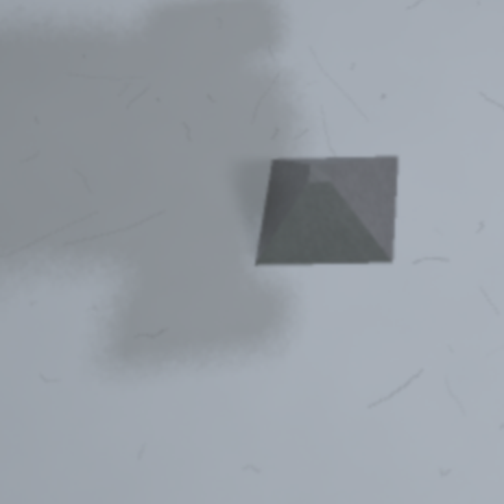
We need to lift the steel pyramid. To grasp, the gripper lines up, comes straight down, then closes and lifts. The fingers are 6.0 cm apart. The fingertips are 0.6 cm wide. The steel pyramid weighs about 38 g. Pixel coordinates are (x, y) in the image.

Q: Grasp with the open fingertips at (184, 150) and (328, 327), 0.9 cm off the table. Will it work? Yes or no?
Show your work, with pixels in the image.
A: Way in: clear.
Between the pads: nothing. They close 0.5 cm short of it.
Answer: No
